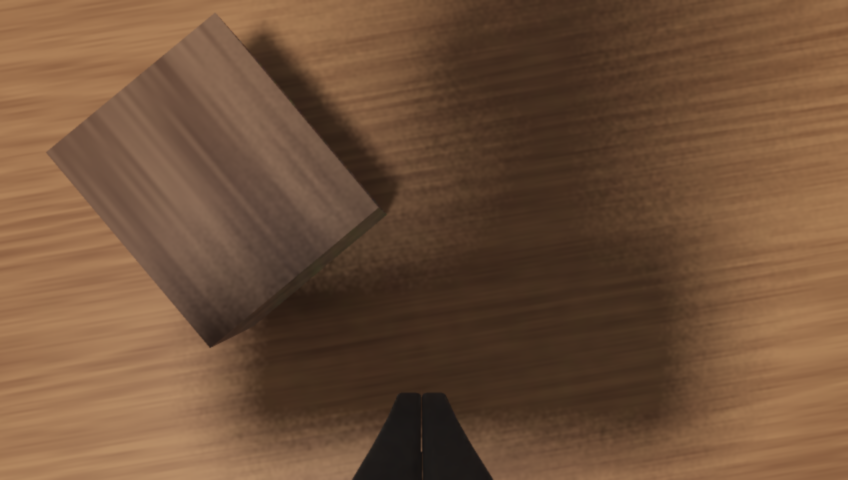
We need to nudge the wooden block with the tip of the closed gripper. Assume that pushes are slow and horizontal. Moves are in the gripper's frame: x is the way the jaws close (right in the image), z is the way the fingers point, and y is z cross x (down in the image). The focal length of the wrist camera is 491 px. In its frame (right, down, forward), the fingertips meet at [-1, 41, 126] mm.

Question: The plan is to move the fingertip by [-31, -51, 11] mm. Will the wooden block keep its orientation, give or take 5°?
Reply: No.
